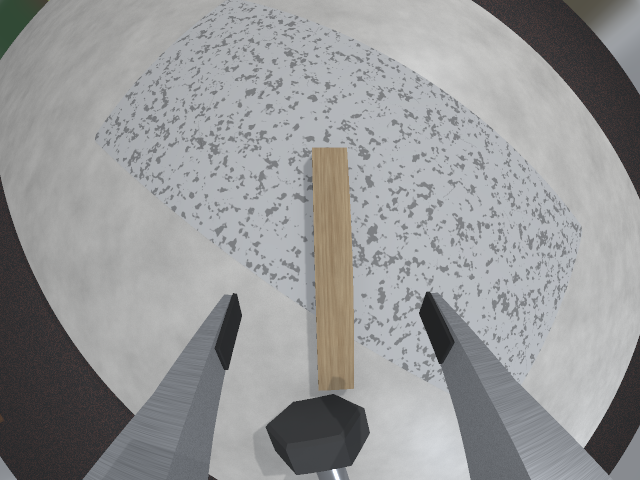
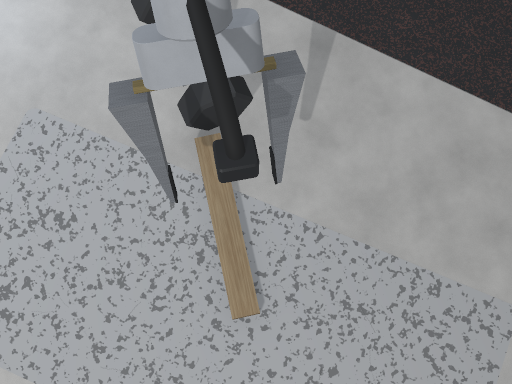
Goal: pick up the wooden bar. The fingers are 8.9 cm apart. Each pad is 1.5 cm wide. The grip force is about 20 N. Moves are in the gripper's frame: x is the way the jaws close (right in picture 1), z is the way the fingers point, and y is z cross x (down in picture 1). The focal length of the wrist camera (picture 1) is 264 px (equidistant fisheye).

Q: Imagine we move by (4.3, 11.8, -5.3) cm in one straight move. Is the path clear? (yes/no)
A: no

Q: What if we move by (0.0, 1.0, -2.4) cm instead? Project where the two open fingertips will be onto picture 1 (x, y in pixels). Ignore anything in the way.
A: (234, 357) and (430, 352)

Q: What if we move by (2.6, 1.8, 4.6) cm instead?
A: (298, 277) and (428, 275)
